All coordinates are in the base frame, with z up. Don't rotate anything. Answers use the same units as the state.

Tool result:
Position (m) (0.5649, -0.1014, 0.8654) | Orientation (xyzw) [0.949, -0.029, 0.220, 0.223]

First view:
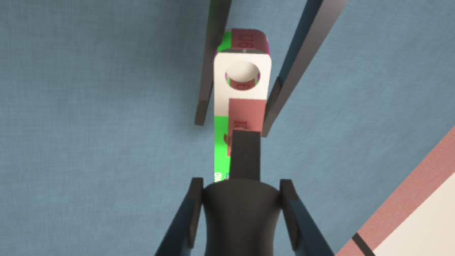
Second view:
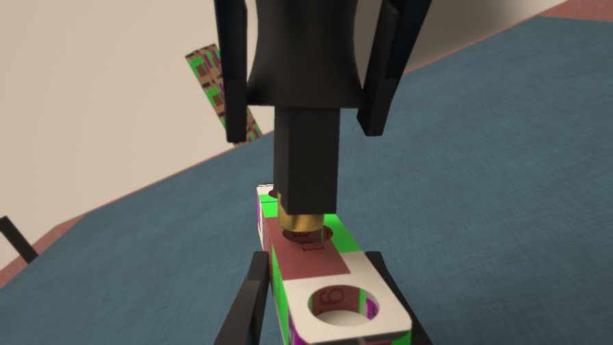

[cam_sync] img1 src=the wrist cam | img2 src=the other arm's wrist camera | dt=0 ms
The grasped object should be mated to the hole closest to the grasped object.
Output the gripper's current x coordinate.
0.5649
